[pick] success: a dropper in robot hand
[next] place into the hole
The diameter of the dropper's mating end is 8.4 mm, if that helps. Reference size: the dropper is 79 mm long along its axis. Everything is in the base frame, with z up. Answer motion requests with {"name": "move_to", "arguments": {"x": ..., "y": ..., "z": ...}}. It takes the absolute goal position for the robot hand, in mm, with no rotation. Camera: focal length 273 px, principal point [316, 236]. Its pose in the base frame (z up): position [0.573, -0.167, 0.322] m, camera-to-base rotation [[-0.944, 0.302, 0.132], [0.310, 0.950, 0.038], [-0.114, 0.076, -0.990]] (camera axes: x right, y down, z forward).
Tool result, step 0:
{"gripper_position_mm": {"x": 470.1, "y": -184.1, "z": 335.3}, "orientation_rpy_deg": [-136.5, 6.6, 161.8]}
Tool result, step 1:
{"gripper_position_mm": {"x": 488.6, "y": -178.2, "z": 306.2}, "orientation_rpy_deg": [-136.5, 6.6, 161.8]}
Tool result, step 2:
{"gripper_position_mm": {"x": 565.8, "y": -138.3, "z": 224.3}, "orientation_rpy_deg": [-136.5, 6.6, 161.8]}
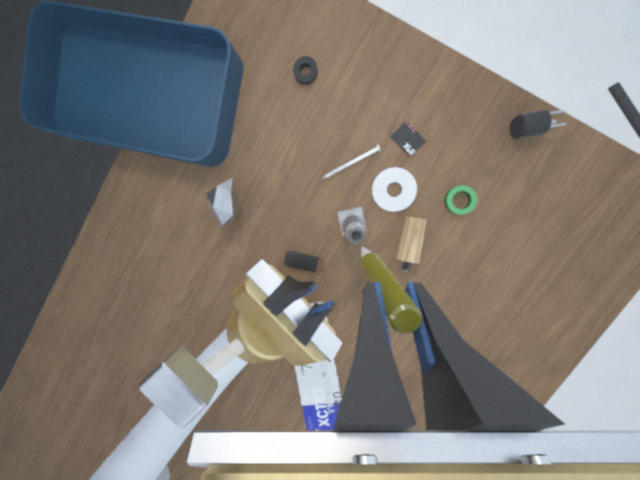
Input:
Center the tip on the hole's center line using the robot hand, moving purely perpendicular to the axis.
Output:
{"name": "move_to", "arguments": {"x": 567.3, "y": -134.0, "z": 223.8}}

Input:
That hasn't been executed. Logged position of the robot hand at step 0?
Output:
{"x": 470.1, "y": -184.1, "z": 335.3}

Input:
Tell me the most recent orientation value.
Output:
[-136.5, 6.6, 161.8]
